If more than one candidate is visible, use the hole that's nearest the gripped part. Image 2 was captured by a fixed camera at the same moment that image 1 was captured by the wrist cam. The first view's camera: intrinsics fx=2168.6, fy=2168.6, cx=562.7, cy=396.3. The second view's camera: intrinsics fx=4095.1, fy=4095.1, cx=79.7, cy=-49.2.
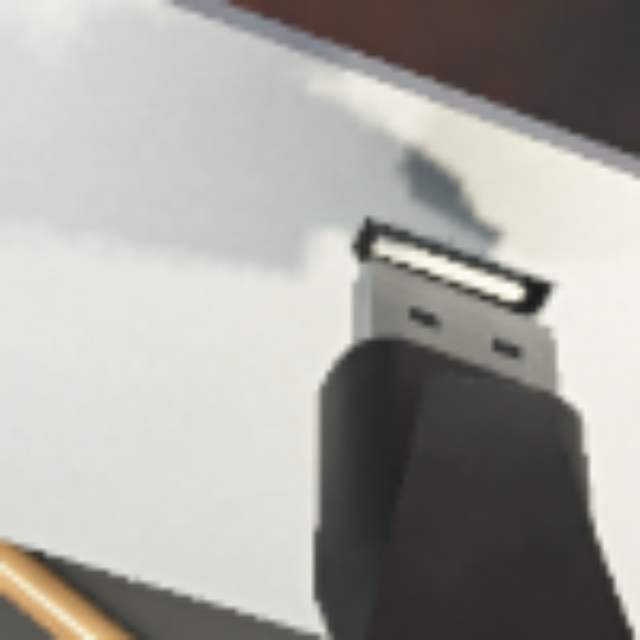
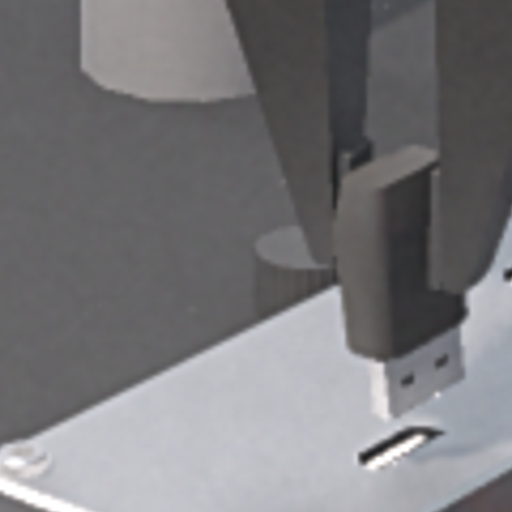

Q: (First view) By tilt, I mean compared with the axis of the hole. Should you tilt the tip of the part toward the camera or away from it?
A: away
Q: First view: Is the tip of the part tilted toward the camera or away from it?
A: toward
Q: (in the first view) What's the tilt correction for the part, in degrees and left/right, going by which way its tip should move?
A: 4° right
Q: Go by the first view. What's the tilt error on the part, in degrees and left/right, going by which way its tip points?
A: 4° left
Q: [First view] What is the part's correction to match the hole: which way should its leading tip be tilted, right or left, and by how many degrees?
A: Right, 4 degrees
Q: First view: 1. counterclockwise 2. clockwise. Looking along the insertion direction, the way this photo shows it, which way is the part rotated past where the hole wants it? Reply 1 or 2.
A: 2
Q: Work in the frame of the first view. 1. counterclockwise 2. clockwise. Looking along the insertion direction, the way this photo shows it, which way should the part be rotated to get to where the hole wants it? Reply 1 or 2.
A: 1
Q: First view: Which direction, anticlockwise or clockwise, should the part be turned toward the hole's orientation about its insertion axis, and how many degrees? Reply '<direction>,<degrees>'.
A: anticlockwise,6
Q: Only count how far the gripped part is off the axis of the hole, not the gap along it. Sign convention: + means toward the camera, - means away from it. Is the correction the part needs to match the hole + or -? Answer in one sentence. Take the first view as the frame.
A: The correction is -.
